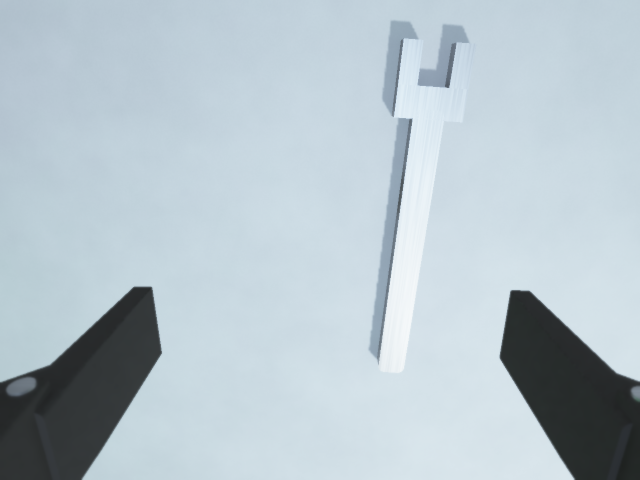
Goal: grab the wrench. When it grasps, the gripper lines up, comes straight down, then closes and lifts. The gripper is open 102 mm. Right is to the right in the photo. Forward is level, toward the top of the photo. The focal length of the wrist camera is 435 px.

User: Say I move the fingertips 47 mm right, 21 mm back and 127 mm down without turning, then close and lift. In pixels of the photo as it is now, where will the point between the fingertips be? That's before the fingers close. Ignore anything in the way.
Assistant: (410, 240)

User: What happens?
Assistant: It's held firmly, and lifts cleanly.

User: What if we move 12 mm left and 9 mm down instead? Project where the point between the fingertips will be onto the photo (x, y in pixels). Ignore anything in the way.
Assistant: (292, 308)

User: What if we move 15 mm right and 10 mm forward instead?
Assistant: (383, 294)
